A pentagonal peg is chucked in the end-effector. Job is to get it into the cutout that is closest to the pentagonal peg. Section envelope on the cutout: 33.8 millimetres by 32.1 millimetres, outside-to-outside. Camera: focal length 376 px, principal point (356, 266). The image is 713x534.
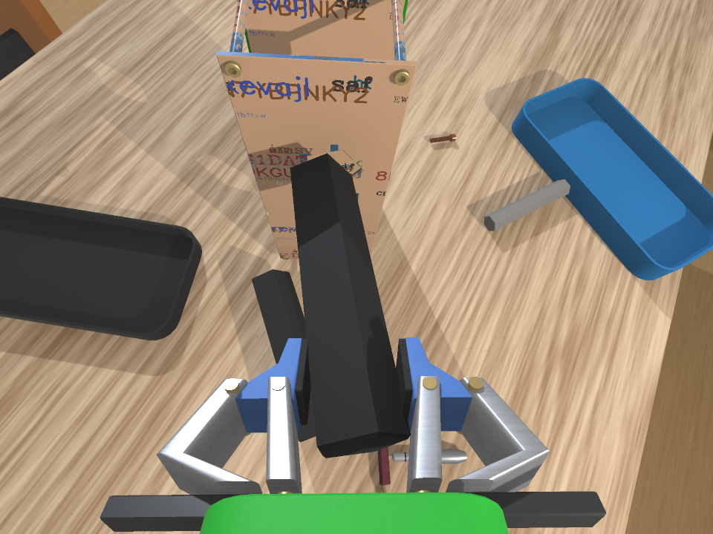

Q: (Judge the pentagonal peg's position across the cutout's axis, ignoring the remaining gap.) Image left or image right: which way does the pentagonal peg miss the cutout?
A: Image left
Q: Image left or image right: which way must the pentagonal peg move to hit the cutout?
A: Image right
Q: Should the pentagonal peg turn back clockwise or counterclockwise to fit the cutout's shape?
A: clockwise
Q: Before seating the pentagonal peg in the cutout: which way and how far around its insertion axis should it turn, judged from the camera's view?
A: clockwise 3°
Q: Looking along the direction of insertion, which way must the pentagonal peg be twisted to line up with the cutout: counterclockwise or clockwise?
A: clockwise
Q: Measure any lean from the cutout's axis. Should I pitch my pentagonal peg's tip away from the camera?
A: No.
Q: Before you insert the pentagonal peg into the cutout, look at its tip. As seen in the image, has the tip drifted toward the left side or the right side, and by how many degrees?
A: The left side, 8 degrees
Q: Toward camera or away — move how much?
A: 14.7 mm away from the camera.
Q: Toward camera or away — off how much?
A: 14.7 mm toward the camera.
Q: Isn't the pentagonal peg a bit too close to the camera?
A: Yes
